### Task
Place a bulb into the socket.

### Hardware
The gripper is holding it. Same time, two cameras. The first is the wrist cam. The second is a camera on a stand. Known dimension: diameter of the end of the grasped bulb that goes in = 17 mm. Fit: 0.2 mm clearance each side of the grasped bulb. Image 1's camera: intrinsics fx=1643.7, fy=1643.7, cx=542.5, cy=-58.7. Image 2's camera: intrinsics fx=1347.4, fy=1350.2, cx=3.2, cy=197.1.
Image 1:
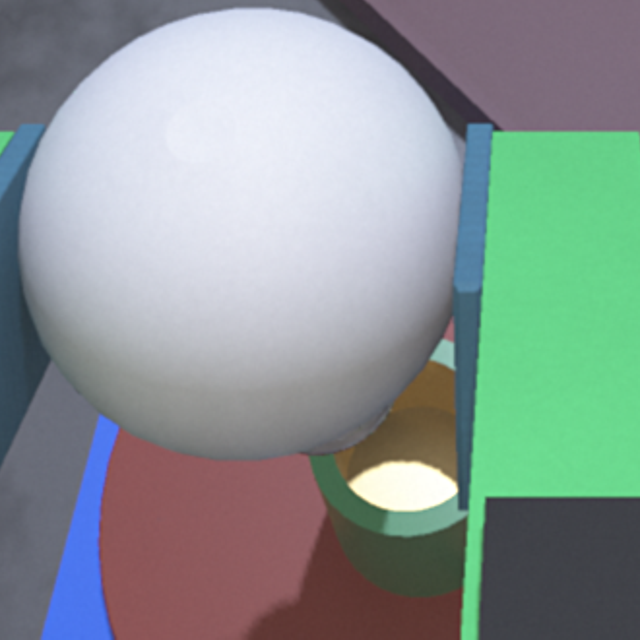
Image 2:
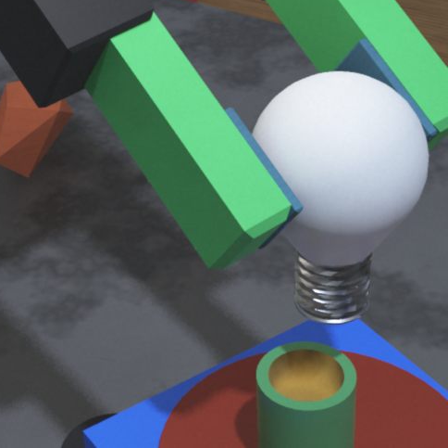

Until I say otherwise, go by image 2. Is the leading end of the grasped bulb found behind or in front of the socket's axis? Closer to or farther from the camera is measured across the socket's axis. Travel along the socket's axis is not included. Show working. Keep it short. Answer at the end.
Image 2: lower end at (331, 303), socket at (306, 375)
Image 1: lower end at (323, 378), socket at (408, 431)
Let g be the gap along the axis, d the offset away from image 2's camera, and s the offset to the right in image 2
s ≈ 5.4 mm
In image 2 it looks 16.4 mm out along the axis: 0.72 g + 0.7 d - 0.01 s = 16.4
In image 1 it looks -7.5 mm across the axis (right is positive): -0.86 d - 0.51 s = -7.5
Solving: g = 17.5 mm, d = 5.5 mm
Answer: Behind
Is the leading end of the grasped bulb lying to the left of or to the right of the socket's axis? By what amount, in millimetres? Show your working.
Lower end at (331, 303), socket at (306, 375)
Gap along the axis ≈ 17.6 mm
Pushed straight in, it lands at (329, 359)
Its miss has a component of 23.6 px to the right
Scale that way ≈ 4.37 px/mm
Offset = 23.6 / 4.37 = 5.4 mm
Answer: 5.4 mm right
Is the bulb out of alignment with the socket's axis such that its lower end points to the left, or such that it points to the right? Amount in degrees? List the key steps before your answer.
Lower end at (331, 303)
50 mm back along its center line: (338, 114)
If it were straight, that would be at (334, 120)
The difference has a component of 3.9 px to the right
At about 4.97 px/mm, that's 3.9 / 4.97 = 0.8 mm
Its back end leans asin(0.8 / 50) = 1° that way, so its lower end points to the left
Answer: 1° left
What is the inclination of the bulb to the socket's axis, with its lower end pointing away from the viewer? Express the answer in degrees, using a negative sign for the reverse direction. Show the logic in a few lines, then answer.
If it were straight, the bulb would be seen about 49° from end-on
It's seen about 52° from end-on
Its back end leans 52 - 49 = 3° away from the viewer, so its lower end points toward the viewer
Answer: -3
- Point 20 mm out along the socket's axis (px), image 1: (395, 369)
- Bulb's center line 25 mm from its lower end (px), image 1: (279, 289)
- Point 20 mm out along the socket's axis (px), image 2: (306, 310)
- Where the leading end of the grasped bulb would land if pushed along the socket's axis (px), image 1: (340, 432)
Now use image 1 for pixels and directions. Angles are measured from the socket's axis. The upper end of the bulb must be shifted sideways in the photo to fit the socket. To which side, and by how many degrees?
Right, 3°
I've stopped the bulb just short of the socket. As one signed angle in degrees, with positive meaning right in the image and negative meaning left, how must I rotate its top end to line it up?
3°
